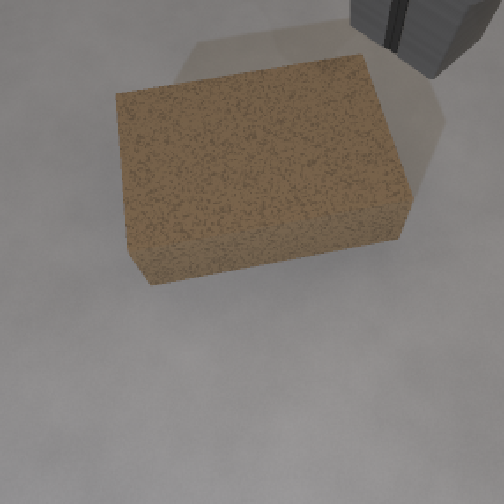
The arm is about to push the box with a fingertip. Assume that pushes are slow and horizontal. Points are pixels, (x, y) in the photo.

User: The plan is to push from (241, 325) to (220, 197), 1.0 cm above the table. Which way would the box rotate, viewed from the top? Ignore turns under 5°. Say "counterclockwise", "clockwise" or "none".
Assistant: clockwise
